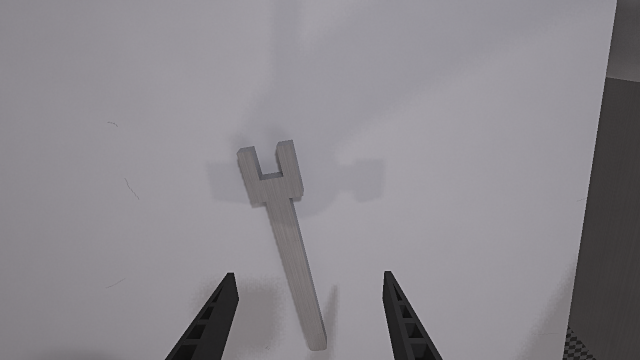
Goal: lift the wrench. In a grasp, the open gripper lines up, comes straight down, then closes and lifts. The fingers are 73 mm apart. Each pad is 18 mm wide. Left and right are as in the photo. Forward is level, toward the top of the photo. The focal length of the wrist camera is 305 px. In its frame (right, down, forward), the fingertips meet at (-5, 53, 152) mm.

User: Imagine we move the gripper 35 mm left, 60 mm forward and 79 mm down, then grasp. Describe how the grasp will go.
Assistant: The fingers miss it, and close on air.

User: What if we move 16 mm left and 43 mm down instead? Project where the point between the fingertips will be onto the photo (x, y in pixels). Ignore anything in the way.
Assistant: (287, 233)

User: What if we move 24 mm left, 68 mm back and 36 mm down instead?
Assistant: (278, 320)
